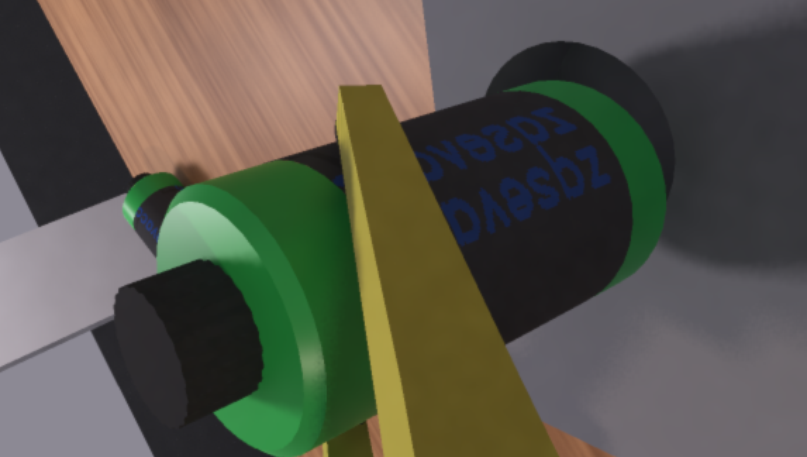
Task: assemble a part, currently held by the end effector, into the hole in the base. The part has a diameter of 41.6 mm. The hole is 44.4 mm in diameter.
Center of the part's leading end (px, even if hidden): (560, 186)
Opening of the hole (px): (565, 148)
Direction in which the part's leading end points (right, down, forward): [0.84, -0.29, 0.46]
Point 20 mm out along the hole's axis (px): (500, 180)
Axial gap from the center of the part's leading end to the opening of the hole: 13 mm
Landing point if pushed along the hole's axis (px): (601, 164)
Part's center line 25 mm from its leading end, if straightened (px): (470, 234)
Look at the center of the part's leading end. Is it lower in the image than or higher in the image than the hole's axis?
Lower
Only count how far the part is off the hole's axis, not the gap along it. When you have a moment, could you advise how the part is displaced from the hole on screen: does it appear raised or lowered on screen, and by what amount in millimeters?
Lowered, 6 mm
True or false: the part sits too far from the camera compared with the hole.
False
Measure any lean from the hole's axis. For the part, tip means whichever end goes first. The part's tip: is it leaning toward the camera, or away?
away
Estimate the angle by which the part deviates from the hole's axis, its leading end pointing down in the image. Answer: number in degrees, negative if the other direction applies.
4
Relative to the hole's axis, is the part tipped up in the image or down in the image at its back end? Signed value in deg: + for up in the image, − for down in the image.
4
